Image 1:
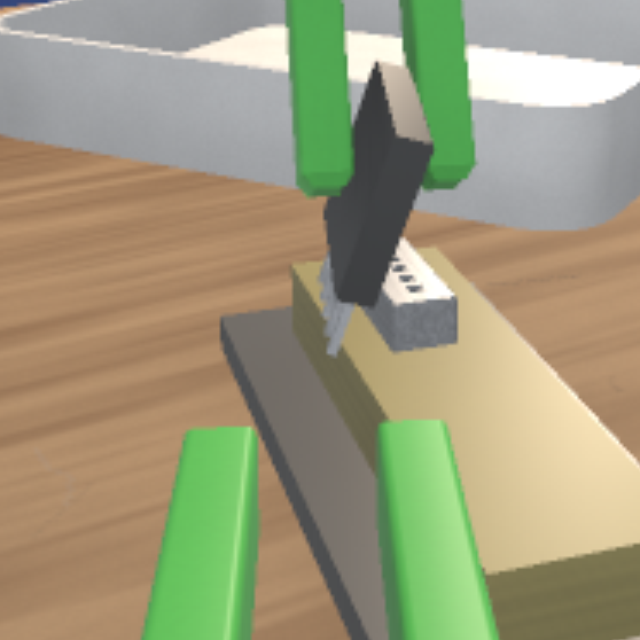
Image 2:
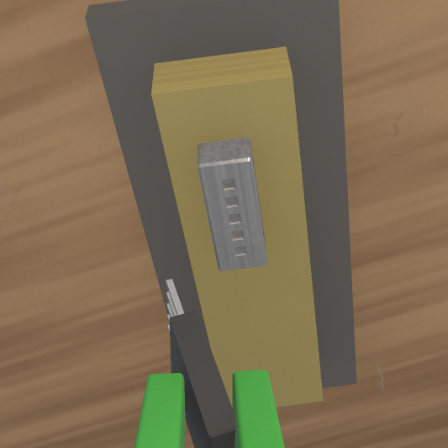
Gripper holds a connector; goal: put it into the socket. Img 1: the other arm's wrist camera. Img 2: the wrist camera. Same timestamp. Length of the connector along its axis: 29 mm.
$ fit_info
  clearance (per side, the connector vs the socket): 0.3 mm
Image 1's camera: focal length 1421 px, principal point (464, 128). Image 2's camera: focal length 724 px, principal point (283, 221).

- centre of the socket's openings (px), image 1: (399, 268)
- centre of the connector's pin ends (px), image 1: (326, 316)
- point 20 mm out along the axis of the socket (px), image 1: (397, 120)
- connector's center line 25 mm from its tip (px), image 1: (392, 133)
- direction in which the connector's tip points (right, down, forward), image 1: [-0.33, 0.85, 0.40]
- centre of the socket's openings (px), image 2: (234, 219)
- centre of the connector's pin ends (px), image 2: (169, 304)
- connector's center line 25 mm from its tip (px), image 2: (213, 433)
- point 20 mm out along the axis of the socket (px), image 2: (240, 306)
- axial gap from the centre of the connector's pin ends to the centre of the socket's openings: 1.8 mm
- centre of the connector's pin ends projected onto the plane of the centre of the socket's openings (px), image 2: (170, 297)
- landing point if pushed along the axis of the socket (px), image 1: (327, 330)

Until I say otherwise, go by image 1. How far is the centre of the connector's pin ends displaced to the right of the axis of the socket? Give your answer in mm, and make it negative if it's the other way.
-9.0

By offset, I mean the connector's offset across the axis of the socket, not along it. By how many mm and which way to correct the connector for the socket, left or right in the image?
9.0 mm right

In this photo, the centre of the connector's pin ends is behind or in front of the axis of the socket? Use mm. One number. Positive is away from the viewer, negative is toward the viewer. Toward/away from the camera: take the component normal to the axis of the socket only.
-18.5

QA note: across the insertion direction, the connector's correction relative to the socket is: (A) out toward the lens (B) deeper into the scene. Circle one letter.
B

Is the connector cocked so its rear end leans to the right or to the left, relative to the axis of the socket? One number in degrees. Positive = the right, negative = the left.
18

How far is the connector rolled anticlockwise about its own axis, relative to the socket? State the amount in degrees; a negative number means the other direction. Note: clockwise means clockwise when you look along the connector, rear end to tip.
-8

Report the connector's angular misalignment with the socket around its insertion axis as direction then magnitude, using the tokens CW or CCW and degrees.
CW 8

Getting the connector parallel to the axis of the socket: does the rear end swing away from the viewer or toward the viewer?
away

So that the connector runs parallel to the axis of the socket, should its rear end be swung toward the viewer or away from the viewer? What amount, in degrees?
away, 10 degrees

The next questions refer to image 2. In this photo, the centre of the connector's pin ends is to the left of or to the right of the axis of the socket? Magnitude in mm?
left, 10.9 mm

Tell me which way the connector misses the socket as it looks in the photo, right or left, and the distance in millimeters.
Left, 10.9 millimeters
